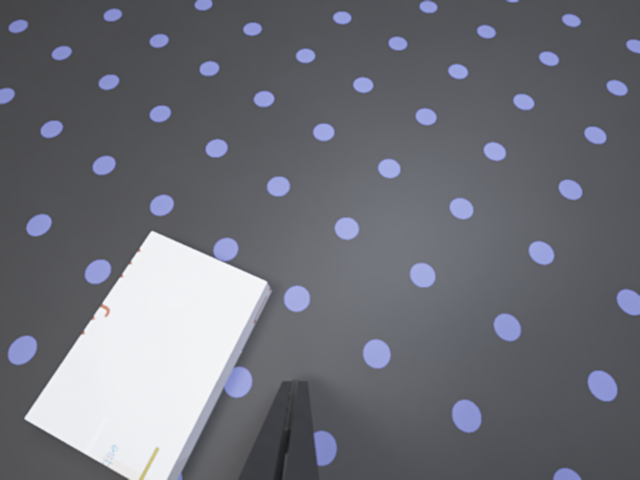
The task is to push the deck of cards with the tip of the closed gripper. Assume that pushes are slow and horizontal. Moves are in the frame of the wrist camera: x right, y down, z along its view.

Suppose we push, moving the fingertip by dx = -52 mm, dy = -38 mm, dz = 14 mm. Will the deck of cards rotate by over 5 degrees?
Yes.

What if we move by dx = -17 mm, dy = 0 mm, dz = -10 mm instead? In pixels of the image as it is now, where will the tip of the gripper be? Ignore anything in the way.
[250, 399]
